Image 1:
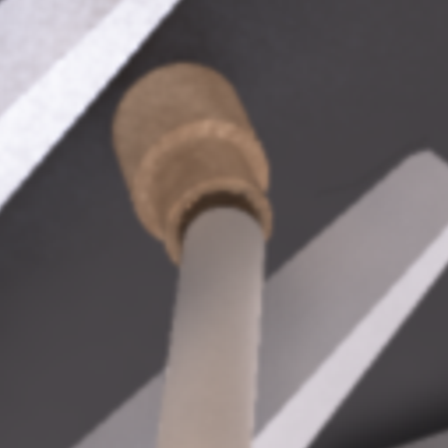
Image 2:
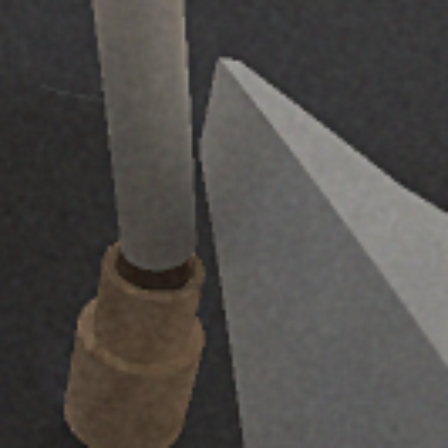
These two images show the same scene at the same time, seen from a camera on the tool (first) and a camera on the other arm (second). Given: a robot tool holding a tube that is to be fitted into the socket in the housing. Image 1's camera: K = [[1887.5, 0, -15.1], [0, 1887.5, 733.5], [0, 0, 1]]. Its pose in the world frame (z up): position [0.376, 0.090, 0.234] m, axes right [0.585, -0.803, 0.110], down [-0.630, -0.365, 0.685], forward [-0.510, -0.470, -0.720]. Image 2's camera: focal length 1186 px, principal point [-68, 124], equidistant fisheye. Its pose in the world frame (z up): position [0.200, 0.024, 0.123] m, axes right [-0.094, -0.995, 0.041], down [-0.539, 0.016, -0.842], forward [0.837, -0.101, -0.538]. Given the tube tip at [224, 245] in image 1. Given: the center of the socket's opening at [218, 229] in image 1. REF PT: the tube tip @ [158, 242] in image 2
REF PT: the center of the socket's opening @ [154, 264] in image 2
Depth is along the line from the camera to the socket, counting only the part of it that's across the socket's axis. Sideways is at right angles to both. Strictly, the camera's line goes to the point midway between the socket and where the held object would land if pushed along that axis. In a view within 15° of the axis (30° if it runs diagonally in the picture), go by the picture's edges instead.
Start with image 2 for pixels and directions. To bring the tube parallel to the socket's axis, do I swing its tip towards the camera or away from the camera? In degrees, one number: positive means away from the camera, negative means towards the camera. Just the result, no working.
-10
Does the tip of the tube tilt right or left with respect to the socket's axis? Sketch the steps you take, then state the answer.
Tip at [158, 242]
30 mm back along its center line: [143, 55]
If it were straight, that would be at [196, 34]
The difference has a component of 48.0 px left
At about 8.85 px/mm, that's 48.0 / 8.85 = 5.4 mm
Its rear end leans asin(5.4 / 30) = 10° that way, so its tip points right
Final answer: right
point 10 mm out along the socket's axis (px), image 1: [235, 271]
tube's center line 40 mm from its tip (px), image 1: [207, 414]
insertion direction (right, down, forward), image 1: [-0.11, -0.69, 0.72]
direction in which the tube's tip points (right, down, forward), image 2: [0.18, 0.76, 0.63]
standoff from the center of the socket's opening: 3.8 mm
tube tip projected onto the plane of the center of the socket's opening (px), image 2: [154, 265]
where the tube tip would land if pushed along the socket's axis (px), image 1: [218, 230]
